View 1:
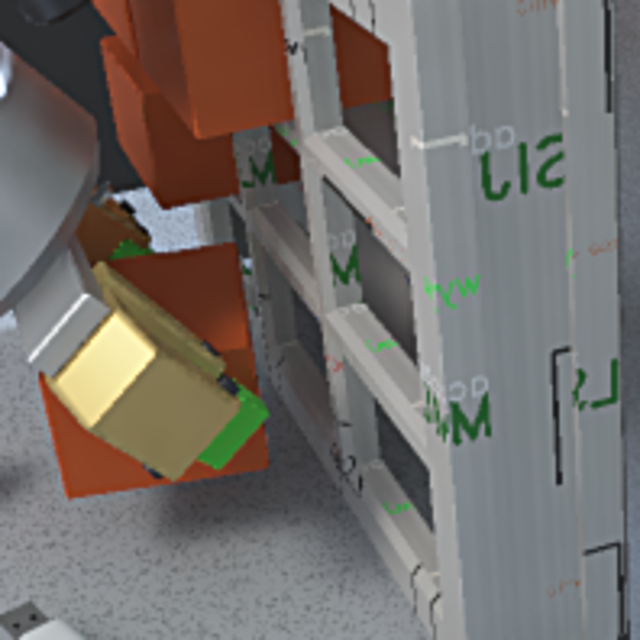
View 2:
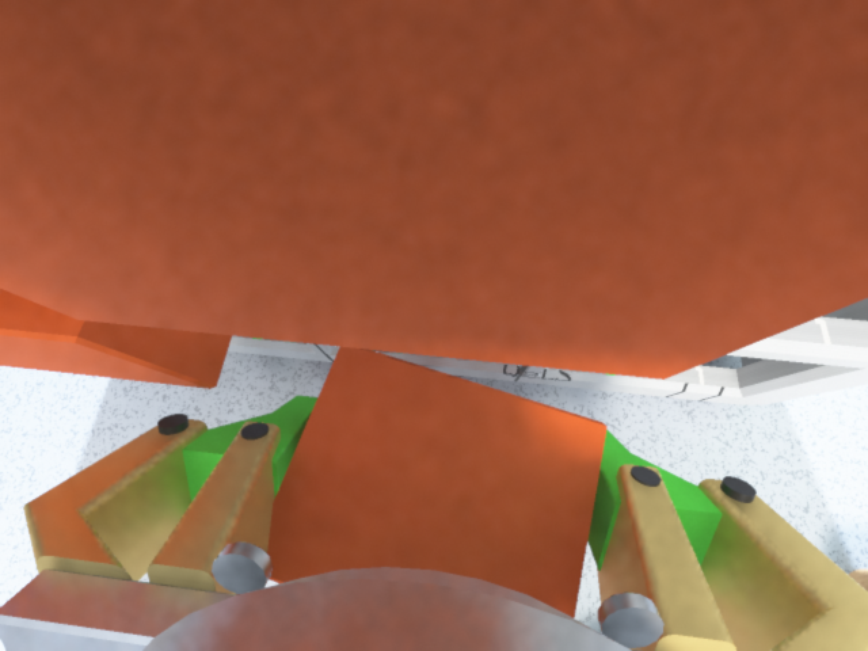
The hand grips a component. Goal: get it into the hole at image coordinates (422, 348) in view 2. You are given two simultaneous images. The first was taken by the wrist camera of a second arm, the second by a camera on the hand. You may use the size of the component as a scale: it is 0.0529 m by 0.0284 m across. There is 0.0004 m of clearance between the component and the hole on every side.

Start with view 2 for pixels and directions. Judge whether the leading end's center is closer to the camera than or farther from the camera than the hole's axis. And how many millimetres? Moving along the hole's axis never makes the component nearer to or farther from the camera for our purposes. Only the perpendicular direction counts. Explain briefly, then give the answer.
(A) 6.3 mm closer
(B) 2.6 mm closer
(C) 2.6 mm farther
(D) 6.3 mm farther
View 2: leading end at x=465, y=393, hole at x=422, y=348
View 1: leading end at x=253, y=349, hole at x=291, y=339
Let g be the gap along the axis, d the offset away from view 2's camera, and s the offset to the right in view 2
s ≈ 11.4 mm
In view 2 it looks 9.0 mm out along the axis: 0.96 g + 0.29 d - 0.02 s = 9.0
In view 1 it looks 0.1 mm across the axis (down is positive): 0.87 d + 0.49 s = 0.1
Solving: g = 11.5 mm, d = -6.3 mm
=> A

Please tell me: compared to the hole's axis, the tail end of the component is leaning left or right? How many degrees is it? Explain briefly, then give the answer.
Leading end at x=465, y=393
30 mm back along its center line: x=423, y=534
If it were straight, that would be at x=452, y=541
The difference has a component of 30.1 px left
At about 4.97 px/mm, that's 30.1 / 4.97 = 6.1 mm
Its tail end leans asin(6.1 / 30) = 12° that way, so its leading end points right
=> Left, 12°

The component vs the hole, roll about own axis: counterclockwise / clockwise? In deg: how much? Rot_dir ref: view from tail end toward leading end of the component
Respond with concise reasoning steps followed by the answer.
Across its leading end, its midline runs from x=360, y=360 to x=578, y=429
Matched to the hole, that would run from x=360, y=360 to x=578, y=429
So it's rolled about 0°
=> 0°

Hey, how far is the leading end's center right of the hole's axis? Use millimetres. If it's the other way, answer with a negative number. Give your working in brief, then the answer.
Leading end at x=465, y=393, hole at x=422, y=348
Gap along the axis ≈ 11.5 mm
Pushed straight in, it lands at x=469, y=345
Its miss has a component of 46.5 px right
Scale that way ≈ 4.07 px/mm
Offset = 46.5 / 4.07 = 11.4 mm
=> 11.4

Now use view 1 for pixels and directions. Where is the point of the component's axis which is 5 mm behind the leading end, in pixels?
x=230, y=352

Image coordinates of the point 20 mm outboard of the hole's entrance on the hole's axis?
x=206, y=360

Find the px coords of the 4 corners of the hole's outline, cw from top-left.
x=252, y=237, x=319, y=329, x=335, y=449, x=268, y=347

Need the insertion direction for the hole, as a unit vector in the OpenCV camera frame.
[0.95, -0.24, 0.21]

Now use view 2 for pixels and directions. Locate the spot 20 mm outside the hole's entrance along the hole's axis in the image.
x=412, y=428

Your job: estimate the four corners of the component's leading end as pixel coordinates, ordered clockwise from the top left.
x=346, y=342, x=602, y=422, x=560, y=434, x=370, y=373

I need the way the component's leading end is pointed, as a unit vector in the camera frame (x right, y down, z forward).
[0.31, -0.90, 0.32]

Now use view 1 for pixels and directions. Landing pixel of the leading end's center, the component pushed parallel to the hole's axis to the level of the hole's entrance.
x=303, y=336
